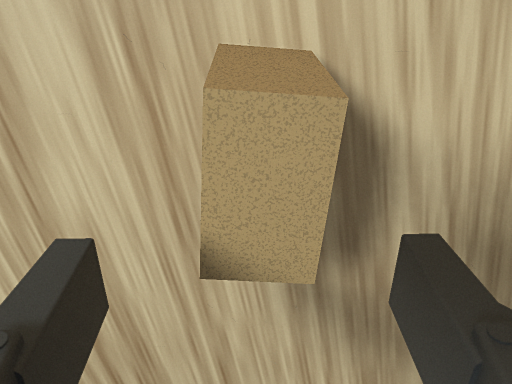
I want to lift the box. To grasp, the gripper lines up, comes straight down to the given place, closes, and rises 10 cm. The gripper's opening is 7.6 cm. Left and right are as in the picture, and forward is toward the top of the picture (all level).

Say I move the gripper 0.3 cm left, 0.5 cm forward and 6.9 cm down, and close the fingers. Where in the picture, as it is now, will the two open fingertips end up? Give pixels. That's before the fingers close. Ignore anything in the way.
(144, 153) and (334, 151)

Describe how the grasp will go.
It's held firmly, and lifts cleanly.
